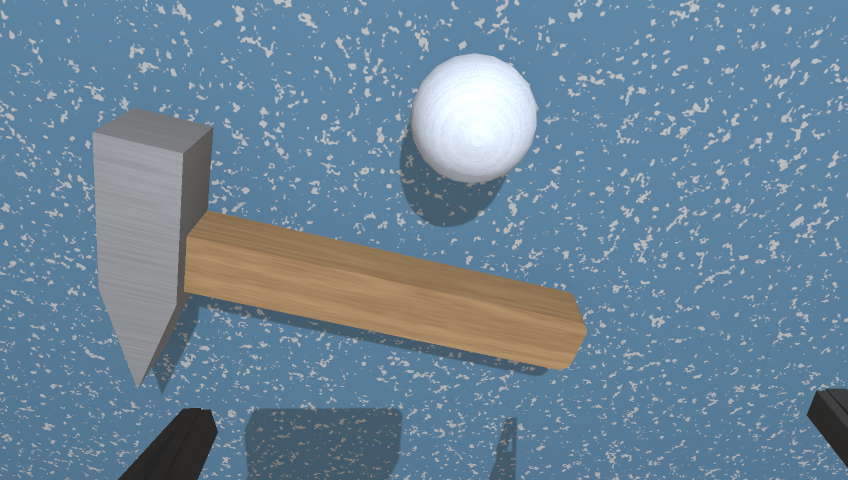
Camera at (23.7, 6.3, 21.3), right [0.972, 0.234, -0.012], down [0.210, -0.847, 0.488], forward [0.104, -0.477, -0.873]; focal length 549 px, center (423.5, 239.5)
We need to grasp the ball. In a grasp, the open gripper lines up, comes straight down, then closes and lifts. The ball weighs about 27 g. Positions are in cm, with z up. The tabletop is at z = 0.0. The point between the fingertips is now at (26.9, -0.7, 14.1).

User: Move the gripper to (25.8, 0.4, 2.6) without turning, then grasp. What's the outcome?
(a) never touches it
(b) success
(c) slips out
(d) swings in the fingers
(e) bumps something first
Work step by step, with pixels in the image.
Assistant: Open fingertips: (297, 143) and (601, 129)
Their height above the table: 2.6 cm
Way in: clear.
The fingers overlap it by 1.8 cm from their tips.
Width at the pads: 4.2 cm
Once gripped, the pads press on it about 15° from head-on.
Weight: about 27 g
Center of mass: (473, 120), 0.4 cm horizontally from the middle of where it's gripped
The pads can hold that.
Answer: b
